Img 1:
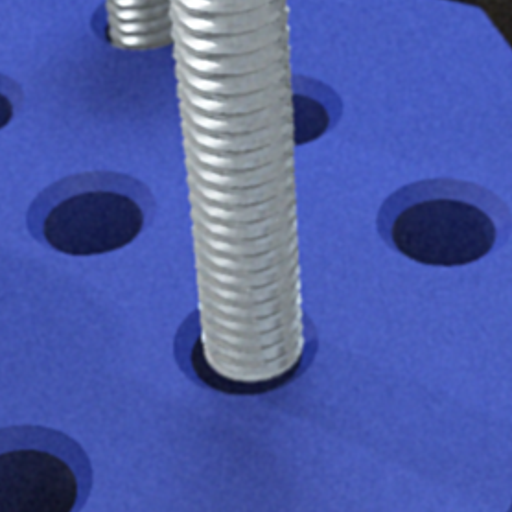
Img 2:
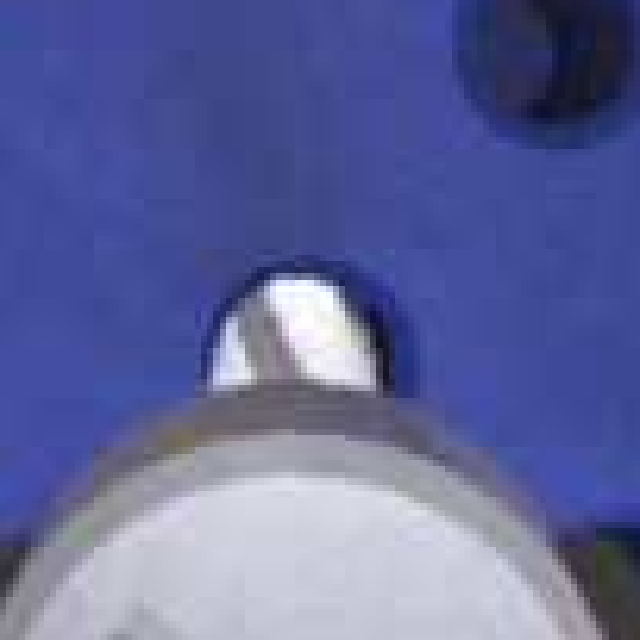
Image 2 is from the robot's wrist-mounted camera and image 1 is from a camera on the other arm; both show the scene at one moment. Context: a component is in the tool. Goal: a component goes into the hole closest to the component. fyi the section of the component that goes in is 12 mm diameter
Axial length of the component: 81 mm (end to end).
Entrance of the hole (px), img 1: [245, 342]
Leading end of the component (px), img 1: [253, 349]
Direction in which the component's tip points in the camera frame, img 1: [0.06, 0.75, 0.66]
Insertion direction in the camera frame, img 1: [0.07, 0.73, 0.68]
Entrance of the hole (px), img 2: [310, 365]
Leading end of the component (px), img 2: [294, 350]
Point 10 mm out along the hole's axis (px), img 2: [312, 387]
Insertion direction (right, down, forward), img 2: [0.00, 0.02, 1.00]
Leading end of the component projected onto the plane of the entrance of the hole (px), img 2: [294, 349]
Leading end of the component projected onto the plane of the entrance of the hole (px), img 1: [253, 351]
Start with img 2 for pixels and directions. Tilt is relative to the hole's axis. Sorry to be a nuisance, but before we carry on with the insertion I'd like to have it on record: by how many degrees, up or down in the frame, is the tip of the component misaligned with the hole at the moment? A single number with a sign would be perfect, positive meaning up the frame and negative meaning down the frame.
+1.6°
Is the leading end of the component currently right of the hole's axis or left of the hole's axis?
Left
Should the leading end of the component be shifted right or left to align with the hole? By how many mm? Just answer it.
1.3 mm right
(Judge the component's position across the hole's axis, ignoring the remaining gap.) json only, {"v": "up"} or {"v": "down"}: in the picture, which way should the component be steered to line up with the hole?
{"v": "down"}
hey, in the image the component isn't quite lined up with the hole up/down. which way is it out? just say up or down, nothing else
up
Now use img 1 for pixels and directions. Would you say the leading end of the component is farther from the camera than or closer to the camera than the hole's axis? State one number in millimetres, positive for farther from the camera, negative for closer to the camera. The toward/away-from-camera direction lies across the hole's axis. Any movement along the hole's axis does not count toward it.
-1.6
